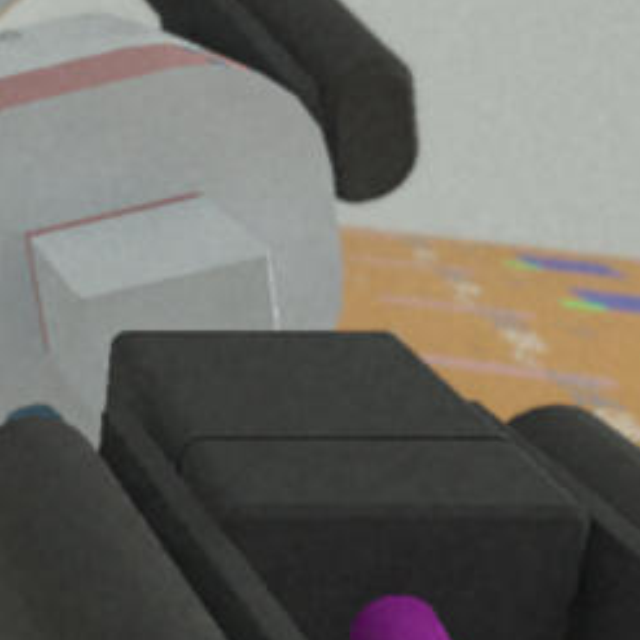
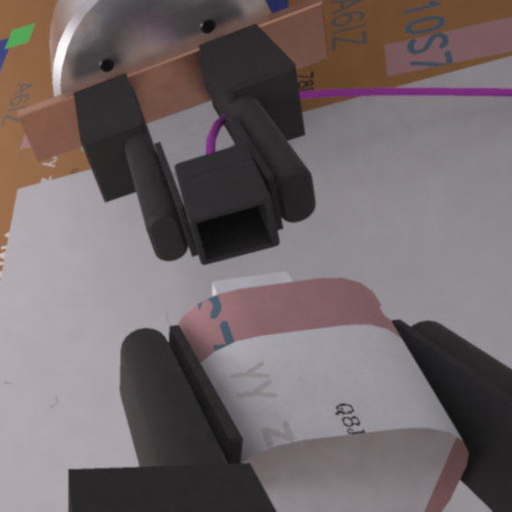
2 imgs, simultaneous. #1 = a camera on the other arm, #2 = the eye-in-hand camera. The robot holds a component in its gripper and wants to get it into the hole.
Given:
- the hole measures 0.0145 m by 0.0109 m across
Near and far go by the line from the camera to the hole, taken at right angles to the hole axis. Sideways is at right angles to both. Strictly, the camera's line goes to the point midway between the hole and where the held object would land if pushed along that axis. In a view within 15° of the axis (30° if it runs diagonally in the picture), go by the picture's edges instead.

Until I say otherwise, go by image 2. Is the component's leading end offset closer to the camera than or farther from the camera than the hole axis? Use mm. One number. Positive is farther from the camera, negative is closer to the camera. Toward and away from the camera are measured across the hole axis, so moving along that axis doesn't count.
+1.0
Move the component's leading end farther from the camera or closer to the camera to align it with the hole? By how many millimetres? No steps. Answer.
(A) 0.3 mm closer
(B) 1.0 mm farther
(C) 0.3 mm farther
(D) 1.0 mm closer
D
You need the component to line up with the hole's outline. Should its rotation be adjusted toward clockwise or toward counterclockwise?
It should be adjusted toward counterclockwise.
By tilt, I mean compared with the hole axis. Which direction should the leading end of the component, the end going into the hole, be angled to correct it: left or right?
right
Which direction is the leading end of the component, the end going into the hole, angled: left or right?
left
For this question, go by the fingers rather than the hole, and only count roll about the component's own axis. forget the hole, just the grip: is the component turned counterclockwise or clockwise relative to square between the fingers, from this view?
counterclockwise
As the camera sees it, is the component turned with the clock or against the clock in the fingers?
against
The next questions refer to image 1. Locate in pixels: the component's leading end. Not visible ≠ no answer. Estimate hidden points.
[184, 338]
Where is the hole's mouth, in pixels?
[242, 430]
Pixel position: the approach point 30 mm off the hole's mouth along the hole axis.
[123, 270]
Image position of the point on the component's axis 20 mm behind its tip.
[100, 250]
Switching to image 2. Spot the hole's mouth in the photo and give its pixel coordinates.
[235, 233]
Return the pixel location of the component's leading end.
[247, 295]
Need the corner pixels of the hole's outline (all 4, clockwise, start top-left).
[196, 223], [265, 204], [272, 243], [207, 260]
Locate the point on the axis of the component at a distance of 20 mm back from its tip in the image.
[282, 373]
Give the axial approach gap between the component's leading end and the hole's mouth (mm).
18.3
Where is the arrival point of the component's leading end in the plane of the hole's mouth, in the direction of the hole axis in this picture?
[228, 239]
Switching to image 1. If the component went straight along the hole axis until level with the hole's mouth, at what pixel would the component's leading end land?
[266, 446]
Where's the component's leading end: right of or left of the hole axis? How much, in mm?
0.6 mm right
